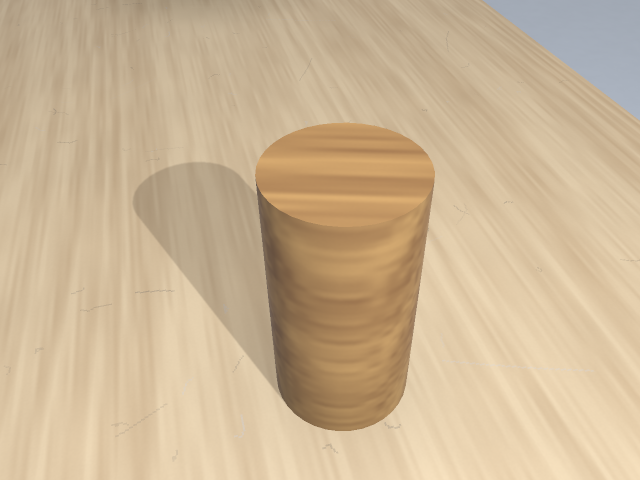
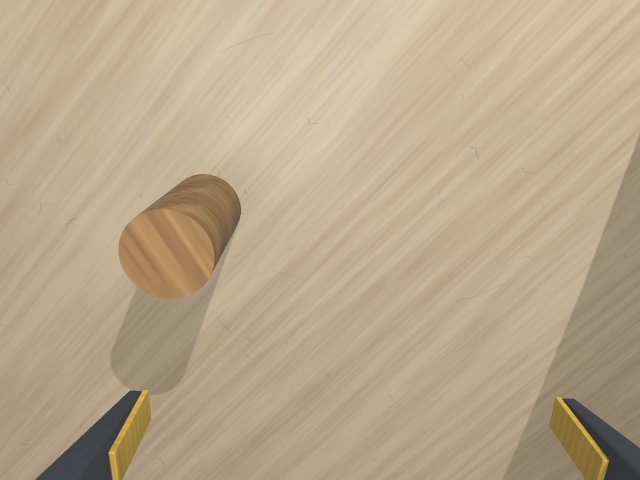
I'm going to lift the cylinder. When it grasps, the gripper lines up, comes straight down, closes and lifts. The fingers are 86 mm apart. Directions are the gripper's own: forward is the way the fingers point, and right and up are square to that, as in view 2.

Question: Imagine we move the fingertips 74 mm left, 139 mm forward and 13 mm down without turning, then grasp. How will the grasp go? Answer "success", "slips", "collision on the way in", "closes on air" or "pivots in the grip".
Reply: success

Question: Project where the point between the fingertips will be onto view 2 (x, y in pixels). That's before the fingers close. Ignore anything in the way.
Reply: (181, 243)

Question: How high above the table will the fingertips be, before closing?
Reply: 56 mm

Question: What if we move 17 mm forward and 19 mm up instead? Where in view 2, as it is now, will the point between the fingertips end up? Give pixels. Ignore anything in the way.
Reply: (351, 292)

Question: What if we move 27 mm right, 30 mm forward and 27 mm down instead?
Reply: (431, 419)

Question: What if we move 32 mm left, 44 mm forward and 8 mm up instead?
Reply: (234, 286)
